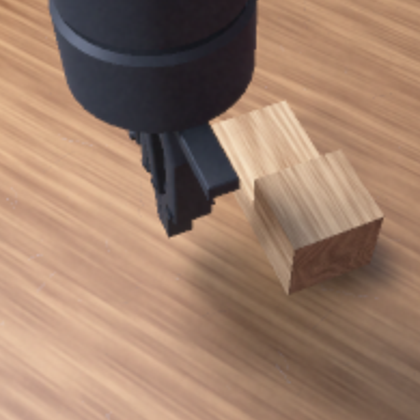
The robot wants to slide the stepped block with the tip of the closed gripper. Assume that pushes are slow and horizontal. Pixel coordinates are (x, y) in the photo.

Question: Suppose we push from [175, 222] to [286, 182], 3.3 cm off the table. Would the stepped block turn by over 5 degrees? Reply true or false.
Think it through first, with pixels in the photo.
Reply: In the photo, it goes mostly right.
The center of mass is at [296, 199]. Projected to the push's height, it's at [299, 175].
The push's line passes through the center of mass.
Pushing right, through the center of mass, slides it with almost no turn.
Answer: false
